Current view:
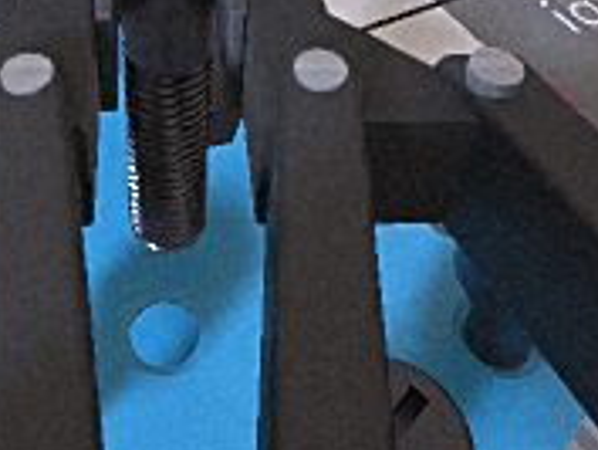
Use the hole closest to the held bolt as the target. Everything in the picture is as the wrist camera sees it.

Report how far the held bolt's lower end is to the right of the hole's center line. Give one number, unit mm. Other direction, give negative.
0.6

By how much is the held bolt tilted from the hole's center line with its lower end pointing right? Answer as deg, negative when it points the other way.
0

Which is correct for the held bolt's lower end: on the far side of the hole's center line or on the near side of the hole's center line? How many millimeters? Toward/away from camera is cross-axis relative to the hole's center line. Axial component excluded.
Near side, 1.8 mm

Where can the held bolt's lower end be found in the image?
x=167, y=220

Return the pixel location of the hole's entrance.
x=164, y=330

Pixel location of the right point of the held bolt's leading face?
x=204, y=220

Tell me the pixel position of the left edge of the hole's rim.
x=130, y=330

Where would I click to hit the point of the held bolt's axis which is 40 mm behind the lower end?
x=167, y=33

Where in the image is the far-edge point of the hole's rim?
x=164, y=298

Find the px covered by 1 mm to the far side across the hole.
5.3

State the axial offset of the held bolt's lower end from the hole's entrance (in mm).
36.2 mm

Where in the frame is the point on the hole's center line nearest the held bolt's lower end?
x=163, y=210

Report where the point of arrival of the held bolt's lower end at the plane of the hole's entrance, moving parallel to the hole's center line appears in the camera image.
x=168, y=340
